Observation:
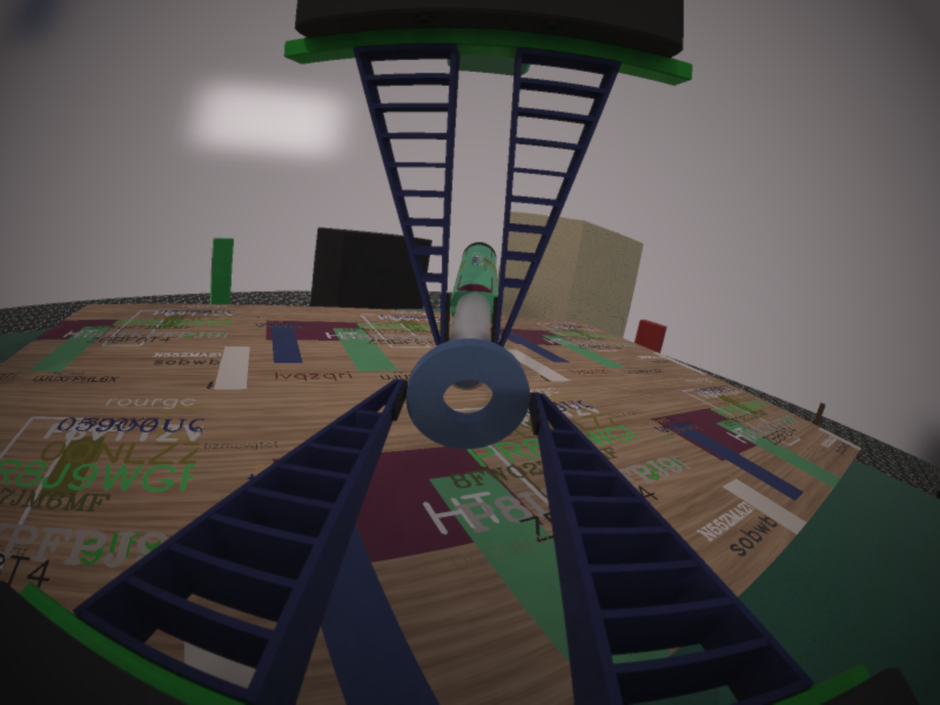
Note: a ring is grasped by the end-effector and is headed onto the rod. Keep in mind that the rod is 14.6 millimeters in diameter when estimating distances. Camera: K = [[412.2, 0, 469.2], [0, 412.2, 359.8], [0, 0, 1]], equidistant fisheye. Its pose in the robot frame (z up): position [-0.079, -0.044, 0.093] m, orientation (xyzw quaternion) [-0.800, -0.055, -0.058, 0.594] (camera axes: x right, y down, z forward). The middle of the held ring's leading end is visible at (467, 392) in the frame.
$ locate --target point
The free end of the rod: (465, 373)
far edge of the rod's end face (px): (464, 388)
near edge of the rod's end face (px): (467, 358)
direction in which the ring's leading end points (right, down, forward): [-0.05, -0.48, 0.88]
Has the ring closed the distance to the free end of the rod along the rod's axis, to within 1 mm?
no
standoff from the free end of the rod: 5.5 mm
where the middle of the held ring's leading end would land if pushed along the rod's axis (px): (468, 383)
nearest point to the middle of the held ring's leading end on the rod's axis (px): (464, 383)
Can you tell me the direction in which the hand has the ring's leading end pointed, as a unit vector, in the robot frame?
[-0.10, 0.98, 0.19]
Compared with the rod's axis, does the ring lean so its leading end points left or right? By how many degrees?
left, 6°
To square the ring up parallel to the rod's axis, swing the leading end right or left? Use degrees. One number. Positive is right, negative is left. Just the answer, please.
+6
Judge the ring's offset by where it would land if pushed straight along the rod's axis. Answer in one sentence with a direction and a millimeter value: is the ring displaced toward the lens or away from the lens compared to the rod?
It is displaced 3.2 mm away from the lens.
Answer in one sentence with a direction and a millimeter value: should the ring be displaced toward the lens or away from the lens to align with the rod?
It should be displaced 3.2 mm toward the lens.
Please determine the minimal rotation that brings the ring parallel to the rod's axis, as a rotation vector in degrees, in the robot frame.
[0, 1, -6]
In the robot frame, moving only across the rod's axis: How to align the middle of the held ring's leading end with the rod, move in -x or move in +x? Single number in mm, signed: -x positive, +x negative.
+1.3
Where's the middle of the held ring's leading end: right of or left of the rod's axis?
right
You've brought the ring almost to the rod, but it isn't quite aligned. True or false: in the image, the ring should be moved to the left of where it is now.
True
